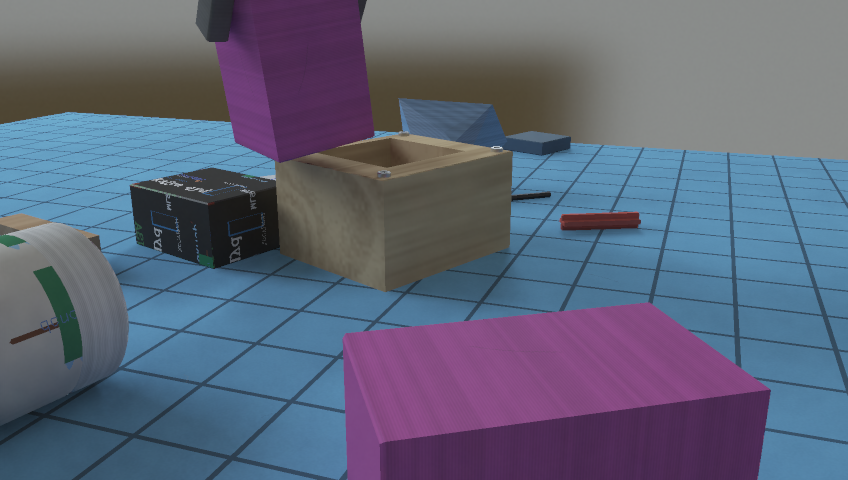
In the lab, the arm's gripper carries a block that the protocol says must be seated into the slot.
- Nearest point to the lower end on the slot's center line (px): (388,131)
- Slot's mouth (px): (388,151)
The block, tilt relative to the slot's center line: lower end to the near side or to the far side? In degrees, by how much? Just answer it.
5° to the far side
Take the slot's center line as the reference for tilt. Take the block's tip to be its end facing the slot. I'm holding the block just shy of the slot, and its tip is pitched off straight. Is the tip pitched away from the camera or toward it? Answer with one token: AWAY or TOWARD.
AWAY
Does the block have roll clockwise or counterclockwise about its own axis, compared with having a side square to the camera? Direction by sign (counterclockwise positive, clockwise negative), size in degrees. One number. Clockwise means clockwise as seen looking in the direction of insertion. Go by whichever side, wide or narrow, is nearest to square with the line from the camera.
25
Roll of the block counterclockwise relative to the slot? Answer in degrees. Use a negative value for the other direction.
-11
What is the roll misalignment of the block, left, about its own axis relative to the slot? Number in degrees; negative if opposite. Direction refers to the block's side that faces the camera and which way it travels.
11
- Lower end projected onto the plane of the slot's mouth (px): (304,161)
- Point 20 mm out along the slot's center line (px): (388,109)
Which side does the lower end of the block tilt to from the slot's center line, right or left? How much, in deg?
6° right
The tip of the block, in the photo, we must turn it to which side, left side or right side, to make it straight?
left
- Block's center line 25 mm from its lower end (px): (294,84)
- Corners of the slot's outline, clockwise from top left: (311,151), (390,137), (465,151), (386,167)
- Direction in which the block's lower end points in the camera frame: [0.10, 0.91, 0.39]
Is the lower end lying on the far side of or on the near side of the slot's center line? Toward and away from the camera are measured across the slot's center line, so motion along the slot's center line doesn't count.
Near side
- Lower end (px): (303,140)
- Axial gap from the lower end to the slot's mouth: 9.4 mm
